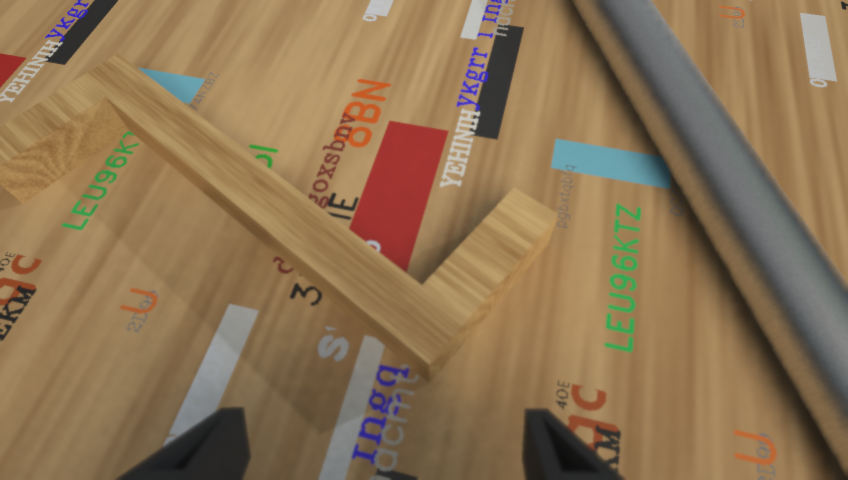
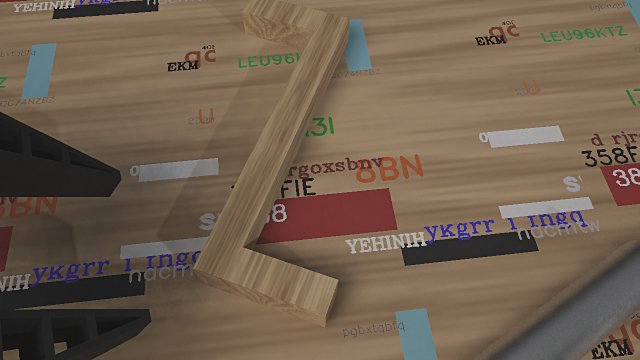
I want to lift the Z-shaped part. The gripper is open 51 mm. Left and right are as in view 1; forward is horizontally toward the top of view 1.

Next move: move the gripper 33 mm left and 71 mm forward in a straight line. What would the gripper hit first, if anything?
Nothing
